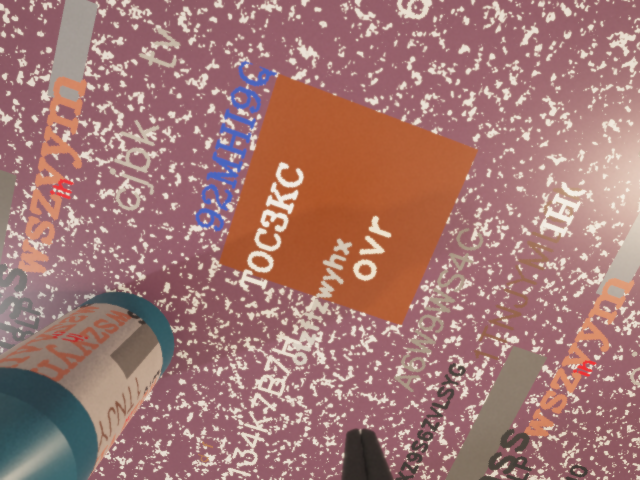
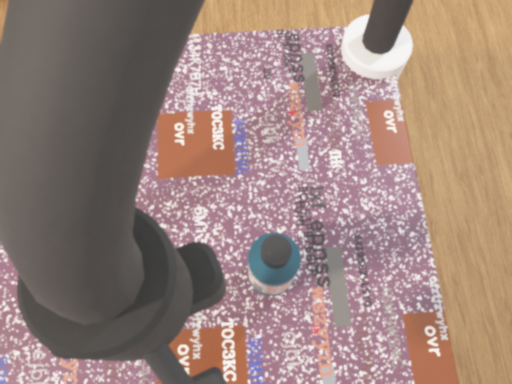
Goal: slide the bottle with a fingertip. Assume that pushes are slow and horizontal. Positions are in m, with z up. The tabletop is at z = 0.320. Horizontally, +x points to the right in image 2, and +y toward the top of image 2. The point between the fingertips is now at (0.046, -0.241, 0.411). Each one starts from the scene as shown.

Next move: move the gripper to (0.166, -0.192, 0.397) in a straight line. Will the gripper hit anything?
Yes

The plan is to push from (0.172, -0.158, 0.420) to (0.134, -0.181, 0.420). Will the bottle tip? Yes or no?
Yes

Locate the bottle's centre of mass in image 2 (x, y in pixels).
(273, 264)

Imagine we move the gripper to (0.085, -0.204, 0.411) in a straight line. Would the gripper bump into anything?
No

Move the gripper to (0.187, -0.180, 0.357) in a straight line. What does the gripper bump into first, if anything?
The bottle
